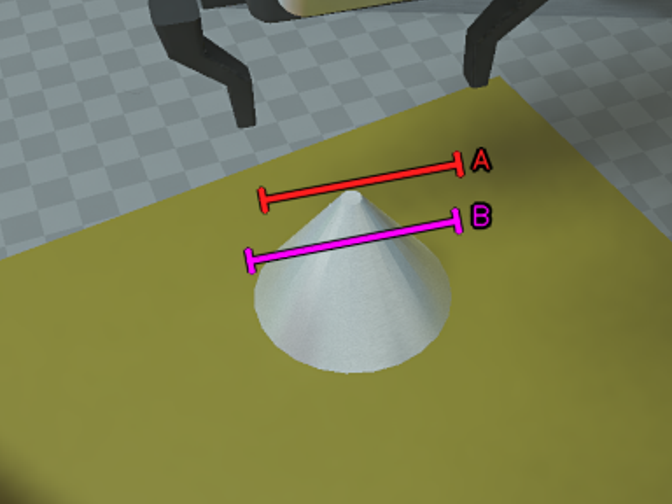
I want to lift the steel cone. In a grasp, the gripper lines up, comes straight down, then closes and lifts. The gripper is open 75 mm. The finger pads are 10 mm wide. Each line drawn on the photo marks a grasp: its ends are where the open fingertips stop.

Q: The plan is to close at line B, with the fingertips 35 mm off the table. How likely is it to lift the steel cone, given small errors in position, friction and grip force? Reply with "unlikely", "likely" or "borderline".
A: unlikely
